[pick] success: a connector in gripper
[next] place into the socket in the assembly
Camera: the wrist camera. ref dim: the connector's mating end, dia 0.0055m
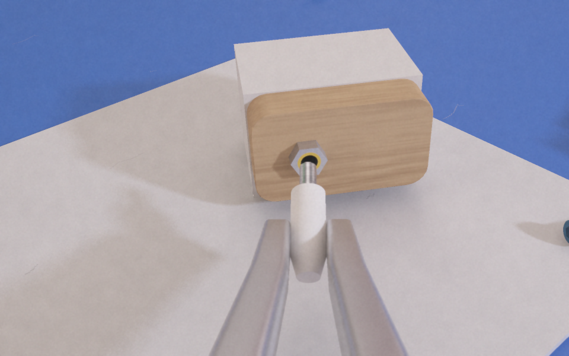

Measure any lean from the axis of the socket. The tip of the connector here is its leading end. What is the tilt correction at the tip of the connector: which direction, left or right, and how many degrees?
Left, 13°

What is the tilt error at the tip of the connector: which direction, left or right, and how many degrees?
Right, 13°

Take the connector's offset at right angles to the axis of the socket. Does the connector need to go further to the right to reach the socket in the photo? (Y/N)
Y

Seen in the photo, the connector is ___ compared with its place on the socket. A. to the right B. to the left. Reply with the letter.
B

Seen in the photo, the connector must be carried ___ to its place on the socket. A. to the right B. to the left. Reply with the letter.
A

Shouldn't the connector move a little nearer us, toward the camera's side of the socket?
No

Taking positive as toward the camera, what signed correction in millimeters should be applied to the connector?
-10 mm

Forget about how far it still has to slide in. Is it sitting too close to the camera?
Yes

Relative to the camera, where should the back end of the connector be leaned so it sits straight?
Toward the camera

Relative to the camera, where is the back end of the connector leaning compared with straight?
Away from the camera
